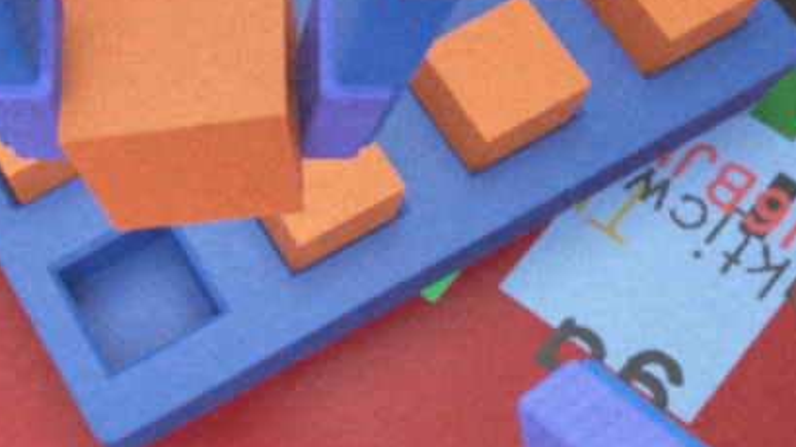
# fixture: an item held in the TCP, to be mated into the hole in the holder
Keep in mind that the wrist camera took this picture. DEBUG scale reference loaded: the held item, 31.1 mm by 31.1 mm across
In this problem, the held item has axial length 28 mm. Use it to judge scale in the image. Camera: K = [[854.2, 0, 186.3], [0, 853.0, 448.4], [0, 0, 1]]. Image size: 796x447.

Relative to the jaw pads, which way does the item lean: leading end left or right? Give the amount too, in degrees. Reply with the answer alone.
12.4° right
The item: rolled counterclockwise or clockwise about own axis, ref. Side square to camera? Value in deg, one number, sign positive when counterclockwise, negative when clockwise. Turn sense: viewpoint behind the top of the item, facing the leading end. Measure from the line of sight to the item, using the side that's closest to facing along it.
-17.2
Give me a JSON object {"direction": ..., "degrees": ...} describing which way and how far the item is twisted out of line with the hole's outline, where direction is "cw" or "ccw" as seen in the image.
{"direction": "cw", "degrees": 29.3}
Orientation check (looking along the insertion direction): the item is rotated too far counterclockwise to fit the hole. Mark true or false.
False
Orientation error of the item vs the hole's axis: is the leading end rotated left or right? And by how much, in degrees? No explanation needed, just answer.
9.0° right
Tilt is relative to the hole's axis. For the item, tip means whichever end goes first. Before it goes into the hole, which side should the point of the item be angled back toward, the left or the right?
It should be angled back toward the left.
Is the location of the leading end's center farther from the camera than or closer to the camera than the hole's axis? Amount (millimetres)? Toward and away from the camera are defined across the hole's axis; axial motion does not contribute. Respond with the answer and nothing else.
9.7 mm closer
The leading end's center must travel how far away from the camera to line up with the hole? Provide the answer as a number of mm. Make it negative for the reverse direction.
9.7
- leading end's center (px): (208, 135)
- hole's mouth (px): (137, 288)
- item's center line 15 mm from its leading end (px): (189, 82)
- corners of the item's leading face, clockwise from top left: (120, 65), (299, 40), (304, 212), (117, 231)
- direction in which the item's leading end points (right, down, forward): [0.22, 0.19, 0.96]
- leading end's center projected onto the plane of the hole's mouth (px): (218, 308)
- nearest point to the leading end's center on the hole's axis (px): (82, 107)
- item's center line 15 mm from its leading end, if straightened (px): (205, 81)
